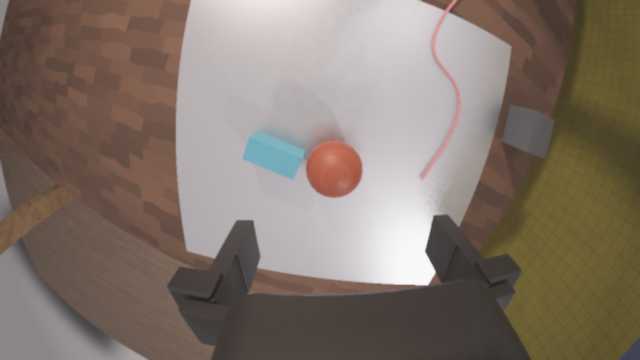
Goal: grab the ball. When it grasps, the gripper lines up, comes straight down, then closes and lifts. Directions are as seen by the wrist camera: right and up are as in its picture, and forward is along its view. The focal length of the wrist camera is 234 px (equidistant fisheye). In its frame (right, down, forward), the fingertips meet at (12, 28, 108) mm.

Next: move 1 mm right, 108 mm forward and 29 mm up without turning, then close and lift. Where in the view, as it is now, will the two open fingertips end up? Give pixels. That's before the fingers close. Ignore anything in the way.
(288, 180) and (379, 178)

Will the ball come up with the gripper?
No
